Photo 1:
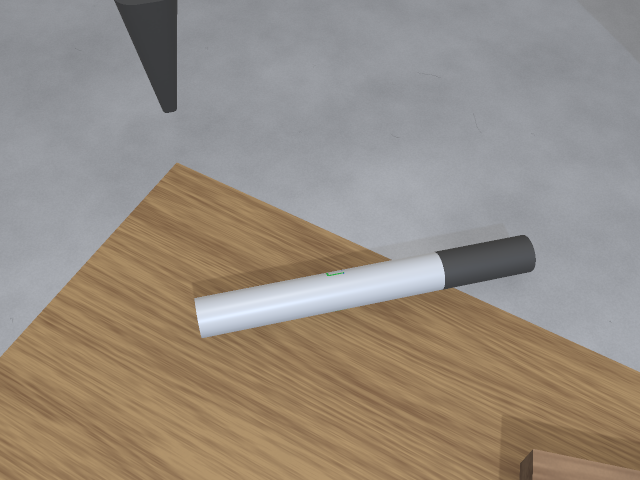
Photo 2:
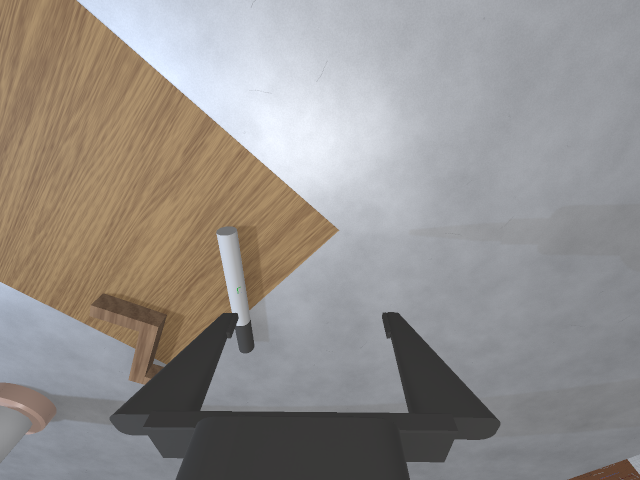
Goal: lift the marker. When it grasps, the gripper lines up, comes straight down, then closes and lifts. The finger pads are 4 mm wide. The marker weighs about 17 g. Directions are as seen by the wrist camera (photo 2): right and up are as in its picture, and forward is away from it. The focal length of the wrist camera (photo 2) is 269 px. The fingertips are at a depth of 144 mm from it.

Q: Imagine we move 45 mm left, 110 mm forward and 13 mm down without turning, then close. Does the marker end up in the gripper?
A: Yes.

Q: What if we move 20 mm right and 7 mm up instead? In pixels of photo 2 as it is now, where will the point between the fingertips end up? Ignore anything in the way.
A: (346, 301)
